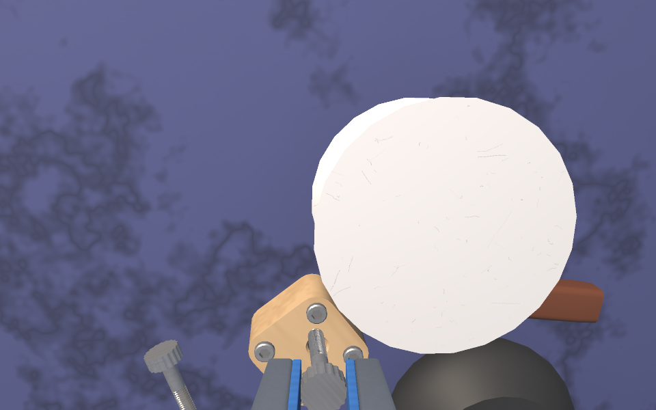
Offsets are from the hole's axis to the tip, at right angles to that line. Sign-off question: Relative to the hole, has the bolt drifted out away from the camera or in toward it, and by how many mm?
In toward the camera, 6.7 mm
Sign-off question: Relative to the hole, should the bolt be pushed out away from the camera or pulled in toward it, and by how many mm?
Out away from the camera, 6.7 mm
